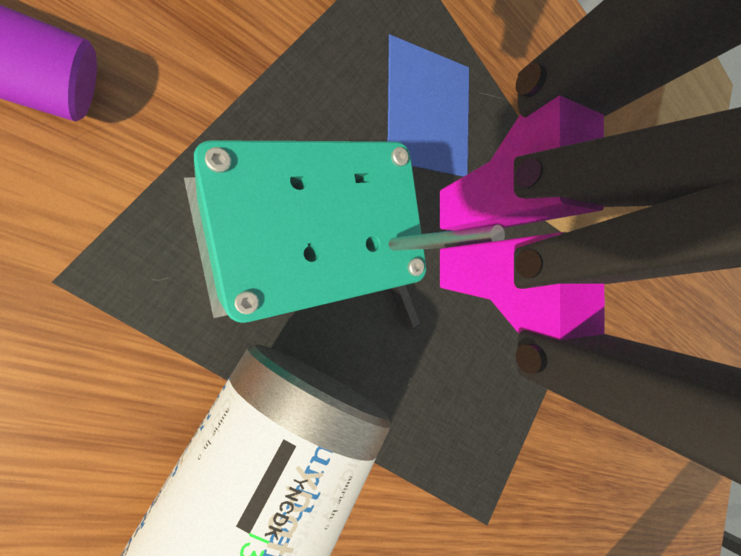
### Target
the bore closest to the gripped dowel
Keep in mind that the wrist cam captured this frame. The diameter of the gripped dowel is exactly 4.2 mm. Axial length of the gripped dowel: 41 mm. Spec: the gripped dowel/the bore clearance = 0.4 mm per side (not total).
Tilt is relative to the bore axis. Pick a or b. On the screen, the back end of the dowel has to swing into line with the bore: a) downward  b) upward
b

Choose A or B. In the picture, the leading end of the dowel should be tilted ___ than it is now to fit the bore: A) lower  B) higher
A

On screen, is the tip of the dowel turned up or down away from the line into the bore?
up

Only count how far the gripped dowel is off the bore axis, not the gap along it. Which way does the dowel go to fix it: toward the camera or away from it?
Toward the camera, 5 mm.

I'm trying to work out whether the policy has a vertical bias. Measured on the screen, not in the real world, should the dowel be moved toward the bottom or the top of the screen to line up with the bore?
Top

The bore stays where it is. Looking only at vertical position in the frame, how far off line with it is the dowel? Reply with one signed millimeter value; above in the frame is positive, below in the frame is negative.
-1 mm

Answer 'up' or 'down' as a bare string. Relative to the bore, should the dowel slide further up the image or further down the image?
up
